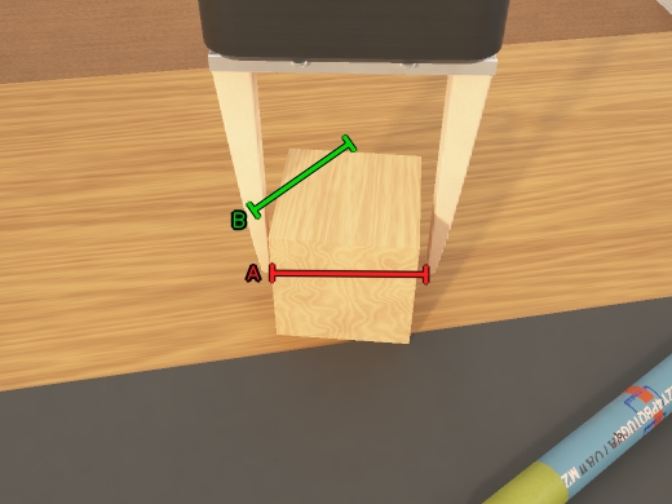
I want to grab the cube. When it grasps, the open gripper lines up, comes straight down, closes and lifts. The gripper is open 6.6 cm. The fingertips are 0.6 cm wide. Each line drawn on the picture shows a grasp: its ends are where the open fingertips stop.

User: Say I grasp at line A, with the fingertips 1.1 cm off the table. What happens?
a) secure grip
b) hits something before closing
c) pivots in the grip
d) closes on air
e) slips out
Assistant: a
